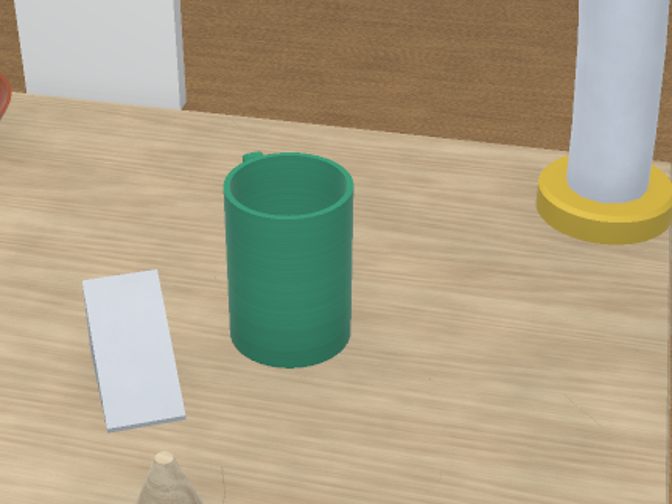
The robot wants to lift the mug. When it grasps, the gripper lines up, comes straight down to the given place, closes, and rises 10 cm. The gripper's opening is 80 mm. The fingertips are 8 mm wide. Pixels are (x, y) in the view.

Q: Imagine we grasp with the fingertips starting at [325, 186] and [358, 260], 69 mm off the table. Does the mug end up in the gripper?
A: No
